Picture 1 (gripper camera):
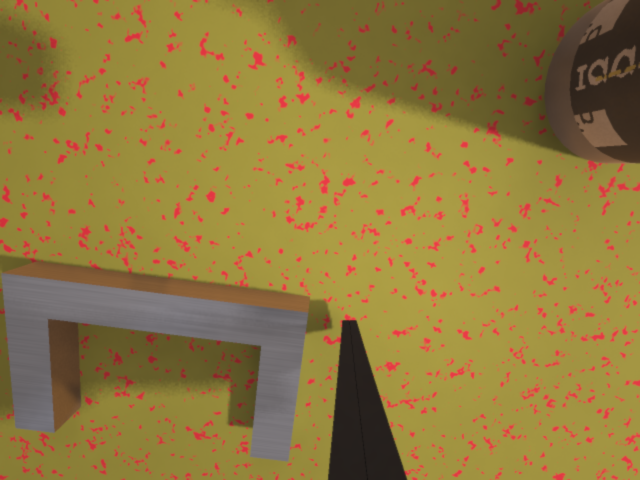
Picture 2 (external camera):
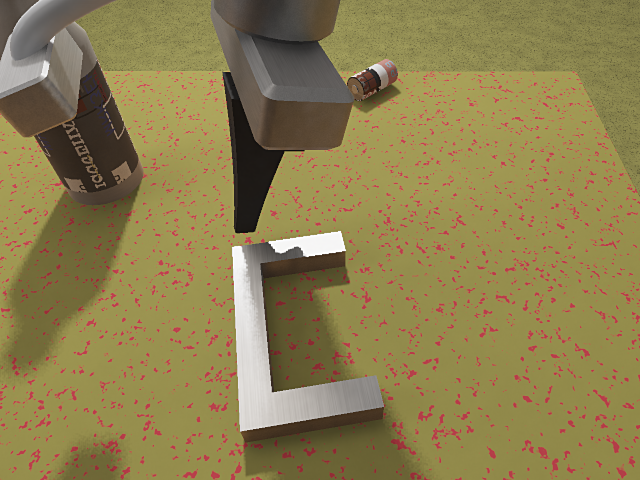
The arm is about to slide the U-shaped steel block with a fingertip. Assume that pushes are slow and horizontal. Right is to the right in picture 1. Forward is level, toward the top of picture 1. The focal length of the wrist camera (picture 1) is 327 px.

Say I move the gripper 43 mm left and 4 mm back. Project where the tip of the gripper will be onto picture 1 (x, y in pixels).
(257, 336)

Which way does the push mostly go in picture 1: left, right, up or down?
left

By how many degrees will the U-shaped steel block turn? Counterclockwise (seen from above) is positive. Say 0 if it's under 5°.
0

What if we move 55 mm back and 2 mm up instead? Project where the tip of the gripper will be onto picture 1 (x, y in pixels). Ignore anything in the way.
(346, 432)

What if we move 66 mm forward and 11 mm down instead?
(350, 186)

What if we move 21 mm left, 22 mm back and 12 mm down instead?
(305, 356)
